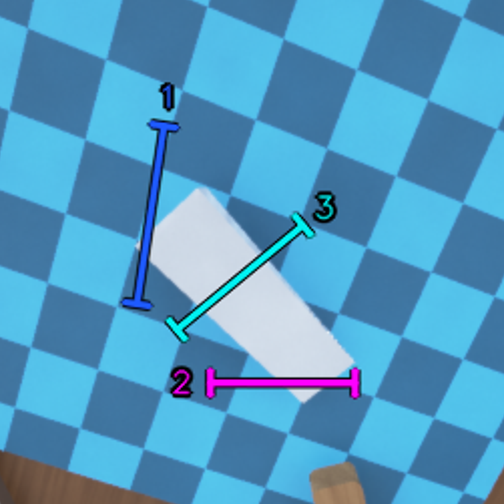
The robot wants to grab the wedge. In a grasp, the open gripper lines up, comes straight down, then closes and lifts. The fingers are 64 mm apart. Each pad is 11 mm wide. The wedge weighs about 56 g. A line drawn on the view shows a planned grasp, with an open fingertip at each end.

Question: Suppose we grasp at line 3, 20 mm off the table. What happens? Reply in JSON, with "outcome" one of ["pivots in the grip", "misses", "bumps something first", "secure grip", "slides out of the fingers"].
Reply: {"outcome": "secure grip"}
